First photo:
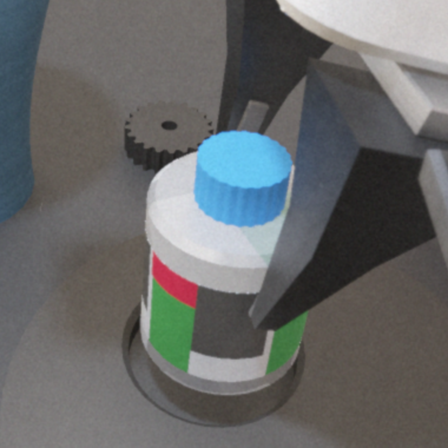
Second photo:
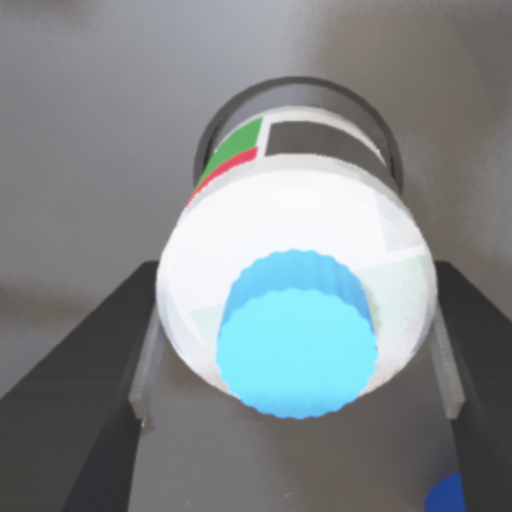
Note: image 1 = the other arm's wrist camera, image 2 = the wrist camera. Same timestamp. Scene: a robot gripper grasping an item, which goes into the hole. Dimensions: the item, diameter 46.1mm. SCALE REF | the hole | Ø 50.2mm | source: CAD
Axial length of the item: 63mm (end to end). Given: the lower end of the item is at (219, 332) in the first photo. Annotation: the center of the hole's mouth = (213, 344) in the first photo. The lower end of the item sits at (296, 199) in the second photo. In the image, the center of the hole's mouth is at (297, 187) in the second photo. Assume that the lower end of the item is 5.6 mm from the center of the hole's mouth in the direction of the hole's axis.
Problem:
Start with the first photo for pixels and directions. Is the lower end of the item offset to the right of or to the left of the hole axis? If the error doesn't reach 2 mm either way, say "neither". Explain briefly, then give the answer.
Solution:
Leading end at (219, 332), hole at (213, 344)
Gap along the axis ≈ 5.6 mm
Pushed straight in, it lands at (217, 344)
Its miss has a component of 4.1 px right
Scale that way ≈ 3.4 px/mm
Offset = 4.1 / 3.4 = 1.2 mm
Answer: neither
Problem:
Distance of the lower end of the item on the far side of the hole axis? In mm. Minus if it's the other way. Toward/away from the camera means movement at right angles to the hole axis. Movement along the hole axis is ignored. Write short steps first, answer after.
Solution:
The first photo: leading end at (219, 332), hole at (213, 344)
The second photo: leading end at (296, 199), hole at (297, 187)
Let g be the gap along the axis, d the offset away from the first photo's camera, and s the offset to the right in the first photo
s ≈ 1.2 mm
In the first photo it looks 3.7 mm out along the axis: 0.61 g + 0.79 d = 3.7
In the second photo it looks 0.2 mm across the axis (right is positive): 0.98 d - 0.19 s = 0.2
Solving: g = 5.5 mm, d = 0.4 mm
Answer: 0.4
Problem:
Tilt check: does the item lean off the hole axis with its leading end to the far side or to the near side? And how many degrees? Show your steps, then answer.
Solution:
If it were straight, the item would be seen about 39° from end-on
It's seen about 41° from end-on
Its back end leans 41 - 39 = 2° to the far side, so its leading end points to the near side
Answer: Near side, 2°
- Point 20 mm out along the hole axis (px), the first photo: (220, 300)
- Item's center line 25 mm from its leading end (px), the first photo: (228, 270)
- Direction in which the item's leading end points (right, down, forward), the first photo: [-0.07, 0.80, 0.60]
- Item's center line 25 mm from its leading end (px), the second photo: (296, 242)
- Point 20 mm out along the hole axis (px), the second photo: (293, 216)
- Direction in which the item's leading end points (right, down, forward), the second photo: [0.00, -0.48, 0.88]
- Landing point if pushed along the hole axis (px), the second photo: (297, 192)
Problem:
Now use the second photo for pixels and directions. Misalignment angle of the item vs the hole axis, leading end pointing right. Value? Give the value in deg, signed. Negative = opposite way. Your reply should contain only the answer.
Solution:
-2
